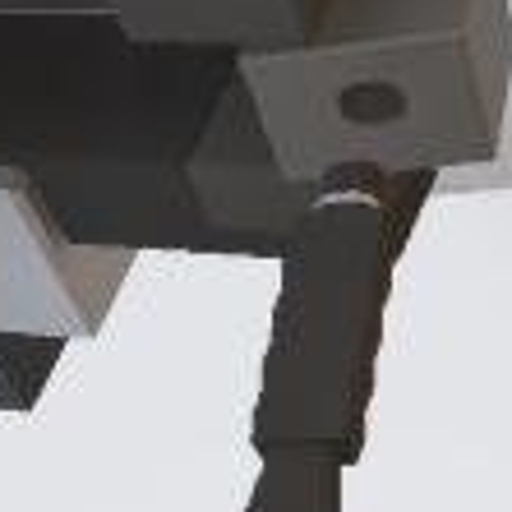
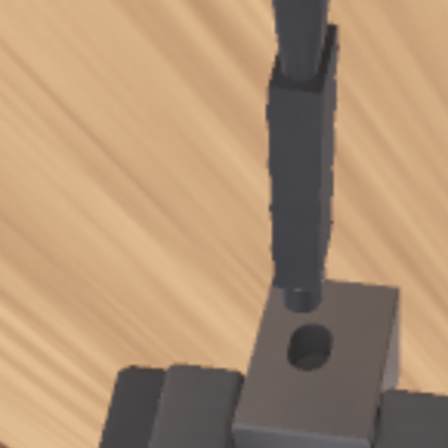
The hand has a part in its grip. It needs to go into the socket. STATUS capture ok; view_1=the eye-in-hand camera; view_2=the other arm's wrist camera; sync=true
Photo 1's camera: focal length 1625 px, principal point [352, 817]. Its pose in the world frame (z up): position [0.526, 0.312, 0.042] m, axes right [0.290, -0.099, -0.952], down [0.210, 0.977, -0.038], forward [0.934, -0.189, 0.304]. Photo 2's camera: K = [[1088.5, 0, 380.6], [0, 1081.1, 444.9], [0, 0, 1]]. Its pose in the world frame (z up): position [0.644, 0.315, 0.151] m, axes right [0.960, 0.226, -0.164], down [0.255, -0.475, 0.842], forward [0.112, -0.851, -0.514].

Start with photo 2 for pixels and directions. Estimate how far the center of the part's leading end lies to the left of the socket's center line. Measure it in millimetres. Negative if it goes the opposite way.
0.1

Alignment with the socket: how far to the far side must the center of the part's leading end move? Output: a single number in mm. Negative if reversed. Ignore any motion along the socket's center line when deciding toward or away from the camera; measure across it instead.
0.0

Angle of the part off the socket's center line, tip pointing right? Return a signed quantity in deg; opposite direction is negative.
-4

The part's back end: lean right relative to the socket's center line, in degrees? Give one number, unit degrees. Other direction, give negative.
4

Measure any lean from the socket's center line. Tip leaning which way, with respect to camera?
Away from the camera.

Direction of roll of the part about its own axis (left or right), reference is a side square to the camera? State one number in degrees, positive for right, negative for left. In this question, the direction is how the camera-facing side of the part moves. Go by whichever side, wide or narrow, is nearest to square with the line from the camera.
-9

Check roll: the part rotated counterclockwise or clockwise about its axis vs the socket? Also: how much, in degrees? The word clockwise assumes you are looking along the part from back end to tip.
Counterclockwise, 2°
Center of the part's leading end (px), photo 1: [355, 177]
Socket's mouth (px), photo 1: [371, 103]
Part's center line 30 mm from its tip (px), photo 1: [299, 477]
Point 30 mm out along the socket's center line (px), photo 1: [314, 370]
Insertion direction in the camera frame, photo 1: [0.16, -0.90, 0.41]
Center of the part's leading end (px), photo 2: [303, 291]
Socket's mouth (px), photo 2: [310, 346]
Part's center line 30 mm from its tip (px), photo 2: [303, 30]
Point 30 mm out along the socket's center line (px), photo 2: [284, 119]
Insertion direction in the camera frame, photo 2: [0.01, 0.53, 0.85]
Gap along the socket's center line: 8.9 mm
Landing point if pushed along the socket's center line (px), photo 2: [309, 347]
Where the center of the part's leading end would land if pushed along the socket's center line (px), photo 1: [371, 103]
